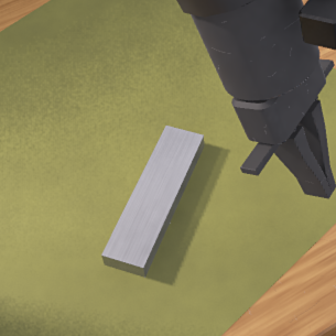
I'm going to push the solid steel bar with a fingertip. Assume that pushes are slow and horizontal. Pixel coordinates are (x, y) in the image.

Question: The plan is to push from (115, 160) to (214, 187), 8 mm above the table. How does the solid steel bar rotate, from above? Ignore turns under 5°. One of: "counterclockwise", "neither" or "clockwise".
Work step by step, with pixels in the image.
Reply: In the image, it goes mostly right.
The center of mass is at (156, 197).
The push's line passes above the center of mass.
Pushing right, above the center of mass, turns it clockwise.
Answer: clockwise
